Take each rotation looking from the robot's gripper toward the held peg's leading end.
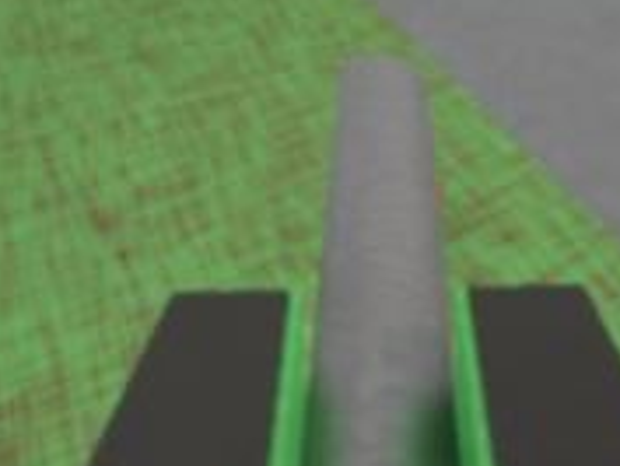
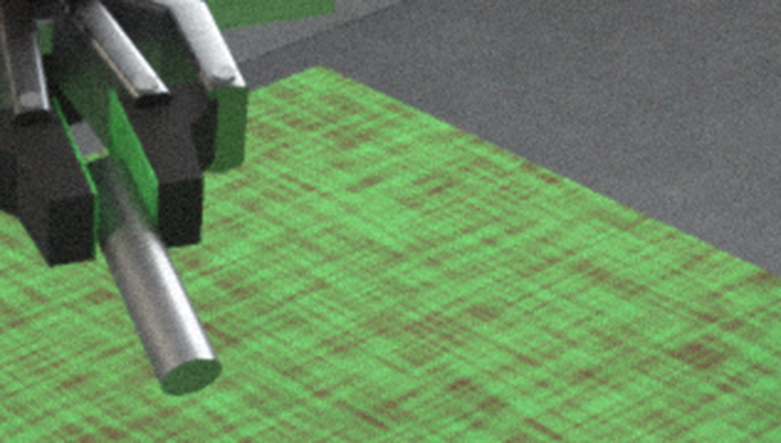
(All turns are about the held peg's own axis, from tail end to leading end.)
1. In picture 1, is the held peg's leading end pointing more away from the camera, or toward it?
Away

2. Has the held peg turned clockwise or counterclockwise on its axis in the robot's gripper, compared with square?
Clockwise
